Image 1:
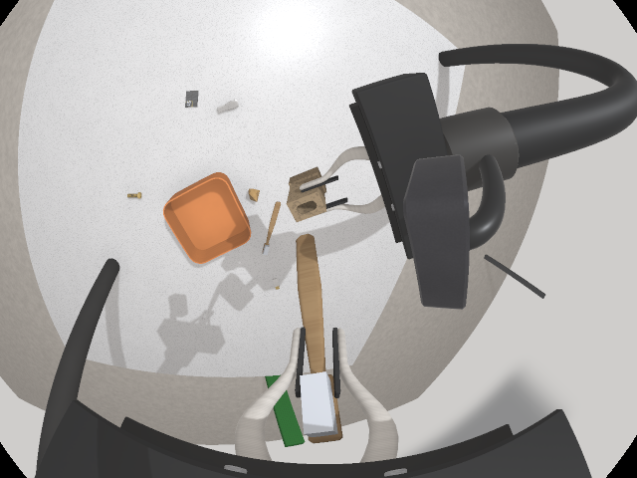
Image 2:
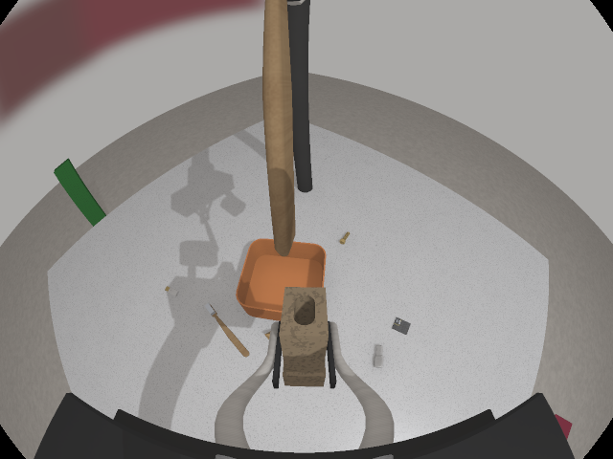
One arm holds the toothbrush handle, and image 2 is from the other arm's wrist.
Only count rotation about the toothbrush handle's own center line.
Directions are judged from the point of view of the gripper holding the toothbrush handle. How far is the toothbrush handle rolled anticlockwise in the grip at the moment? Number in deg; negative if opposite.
13
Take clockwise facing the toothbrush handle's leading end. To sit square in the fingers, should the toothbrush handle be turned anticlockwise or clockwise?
anticlockwise
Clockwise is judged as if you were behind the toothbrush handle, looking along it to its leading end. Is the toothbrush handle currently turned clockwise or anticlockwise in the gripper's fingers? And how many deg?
13 deg anticlockwise
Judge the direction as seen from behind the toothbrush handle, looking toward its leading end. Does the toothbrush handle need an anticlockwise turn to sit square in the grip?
no
